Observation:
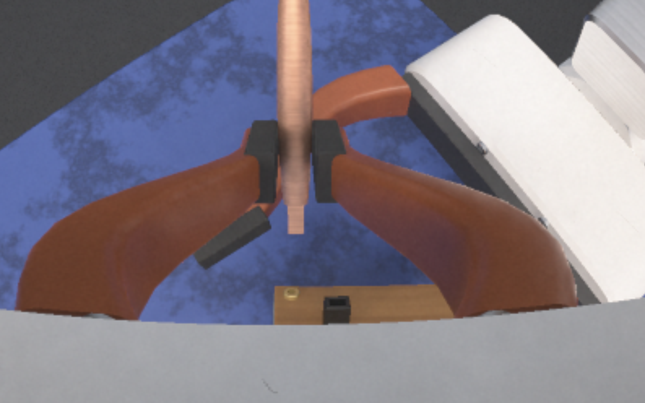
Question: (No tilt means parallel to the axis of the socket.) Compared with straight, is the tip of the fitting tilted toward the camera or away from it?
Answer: The tip is tilted 7° toward the camera.
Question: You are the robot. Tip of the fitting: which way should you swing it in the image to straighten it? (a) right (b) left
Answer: b
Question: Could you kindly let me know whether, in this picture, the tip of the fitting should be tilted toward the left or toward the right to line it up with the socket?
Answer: The tip should be tilted toward the left.
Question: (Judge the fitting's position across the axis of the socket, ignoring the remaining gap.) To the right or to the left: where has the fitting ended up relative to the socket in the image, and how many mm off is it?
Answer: To the left, 13.3 mm
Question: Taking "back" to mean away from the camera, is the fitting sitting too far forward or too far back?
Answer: too far forward
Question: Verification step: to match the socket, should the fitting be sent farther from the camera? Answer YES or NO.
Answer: YES
